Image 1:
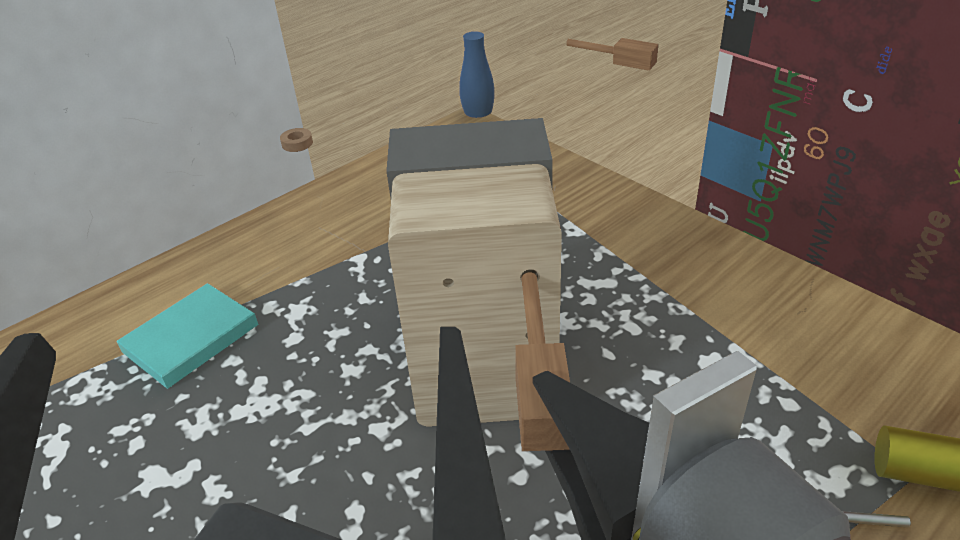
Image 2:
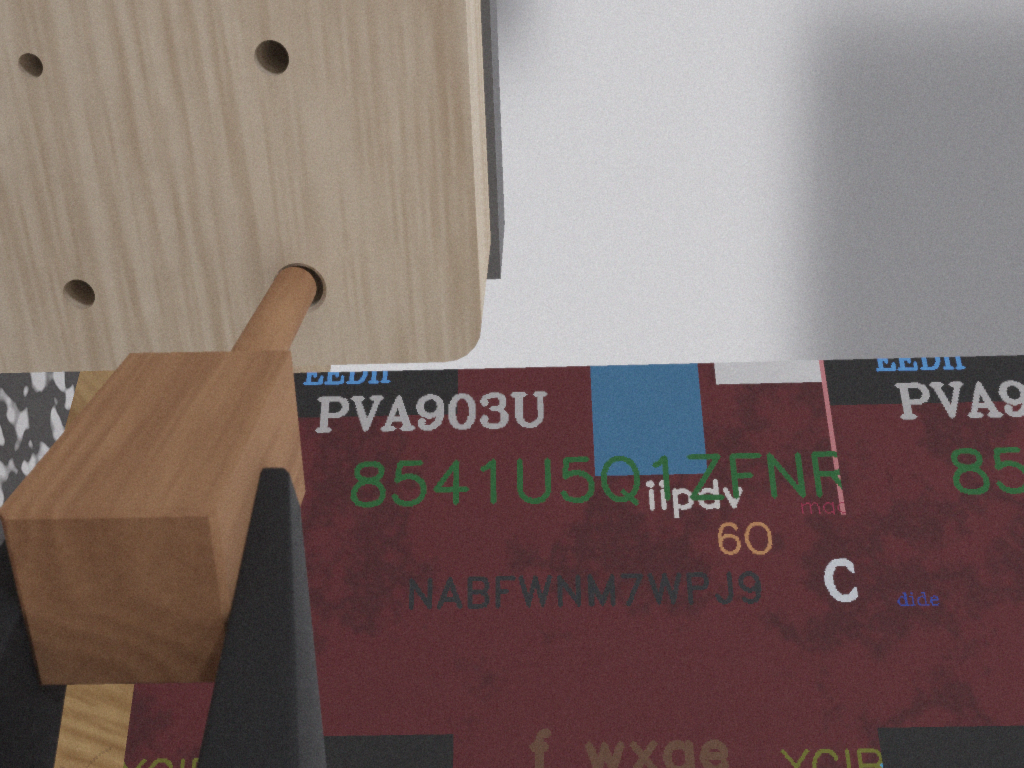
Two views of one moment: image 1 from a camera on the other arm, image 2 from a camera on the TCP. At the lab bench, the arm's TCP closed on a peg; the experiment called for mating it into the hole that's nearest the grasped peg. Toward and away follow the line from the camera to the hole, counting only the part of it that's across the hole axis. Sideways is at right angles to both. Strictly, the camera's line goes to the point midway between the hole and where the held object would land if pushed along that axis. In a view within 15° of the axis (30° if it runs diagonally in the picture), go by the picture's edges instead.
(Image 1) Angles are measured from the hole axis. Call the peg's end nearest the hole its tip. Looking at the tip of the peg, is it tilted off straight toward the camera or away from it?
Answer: Away
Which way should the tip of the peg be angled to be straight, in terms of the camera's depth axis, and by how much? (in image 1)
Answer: Toward the camera, 1.5°
